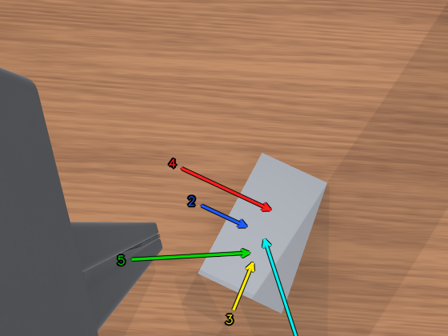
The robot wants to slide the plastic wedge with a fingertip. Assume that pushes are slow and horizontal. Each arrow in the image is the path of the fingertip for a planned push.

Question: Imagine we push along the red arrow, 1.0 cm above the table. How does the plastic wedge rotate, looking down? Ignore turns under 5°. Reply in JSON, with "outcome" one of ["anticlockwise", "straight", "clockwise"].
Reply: {"outcome": "clockwise"}
